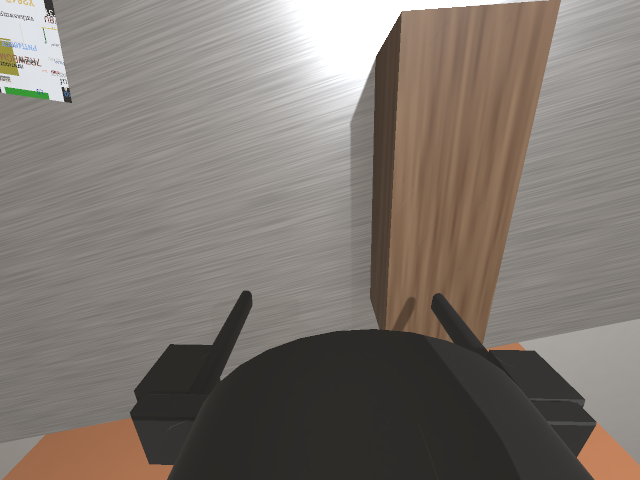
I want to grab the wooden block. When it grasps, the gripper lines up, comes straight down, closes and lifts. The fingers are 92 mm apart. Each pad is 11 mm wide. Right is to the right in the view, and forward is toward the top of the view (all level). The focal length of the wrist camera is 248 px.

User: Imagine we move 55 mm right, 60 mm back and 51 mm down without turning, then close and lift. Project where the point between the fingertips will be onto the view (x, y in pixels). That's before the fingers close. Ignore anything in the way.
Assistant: (404, 327)

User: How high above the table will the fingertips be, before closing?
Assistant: 24 mm

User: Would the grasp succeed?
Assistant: No

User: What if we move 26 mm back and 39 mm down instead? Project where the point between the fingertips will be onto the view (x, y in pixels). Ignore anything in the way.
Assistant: (336, 299)

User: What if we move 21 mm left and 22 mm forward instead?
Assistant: (300, 261)

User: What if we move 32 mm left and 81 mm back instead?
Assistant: (287, 407)

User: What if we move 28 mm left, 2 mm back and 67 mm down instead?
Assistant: (300, 251)
